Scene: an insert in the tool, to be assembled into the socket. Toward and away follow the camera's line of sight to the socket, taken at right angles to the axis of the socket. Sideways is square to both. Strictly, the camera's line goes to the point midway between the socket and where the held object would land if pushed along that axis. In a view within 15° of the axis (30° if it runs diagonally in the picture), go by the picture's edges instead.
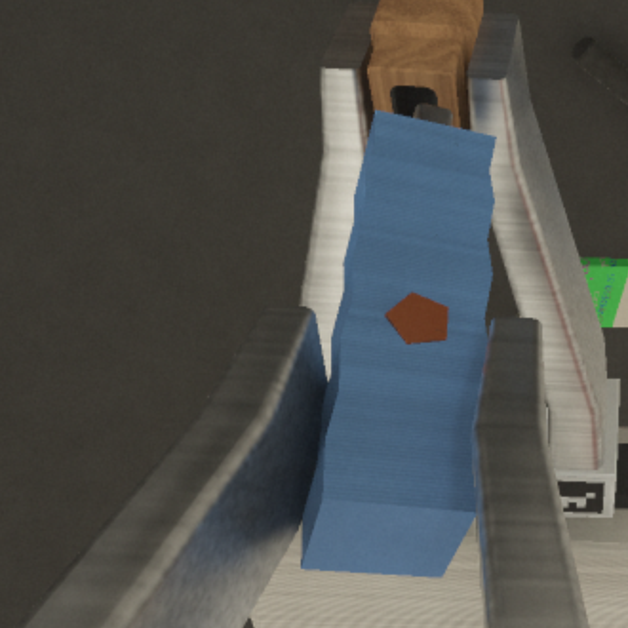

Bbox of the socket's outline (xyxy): [392, 87, 440, 153]

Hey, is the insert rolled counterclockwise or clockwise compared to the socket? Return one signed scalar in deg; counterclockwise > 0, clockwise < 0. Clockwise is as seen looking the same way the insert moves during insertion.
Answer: -17

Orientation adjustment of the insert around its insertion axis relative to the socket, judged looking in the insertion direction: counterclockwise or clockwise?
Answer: counterclockwise
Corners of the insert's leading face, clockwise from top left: x=417, y=101, x=452, y=109, x=435, y=165, x=401, y=158
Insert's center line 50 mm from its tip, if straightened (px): x=360, y=409

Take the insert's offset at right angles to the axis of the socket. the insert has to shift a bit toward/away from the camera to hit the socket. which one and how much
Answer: away, 3.4 mm

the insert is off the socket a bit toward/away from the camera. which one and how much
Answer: toward, 3.4 mm

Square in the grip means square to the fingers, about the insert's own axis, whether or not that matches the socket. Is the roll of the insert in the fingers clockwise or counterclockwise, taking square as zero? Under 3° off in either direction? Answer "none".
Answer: Clockwise
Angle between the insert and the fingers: 12°
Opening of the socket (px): x=417, y=121

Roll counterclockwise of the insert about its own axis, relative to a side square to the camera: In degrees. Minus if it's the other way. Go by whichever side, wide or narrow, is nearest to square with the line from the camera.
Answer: -8

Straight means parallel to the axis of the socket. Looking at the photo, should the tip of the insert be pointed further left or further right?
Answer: It should be pointed further right.

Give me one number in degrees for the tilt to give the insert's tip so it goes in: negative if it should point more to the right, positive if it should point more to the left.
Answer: -5°

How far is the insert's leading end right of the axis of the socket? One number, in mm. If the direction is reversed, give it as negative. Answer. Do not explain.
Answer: 1.9

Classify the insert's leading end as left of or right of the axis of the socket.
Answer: Right
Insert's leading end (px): x=426, y=134
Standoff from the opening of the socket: 5.9 mm
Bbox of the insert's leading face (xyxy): [401, 101, 452, 165]
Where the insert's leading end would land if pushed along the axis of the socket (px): x=432, y=109
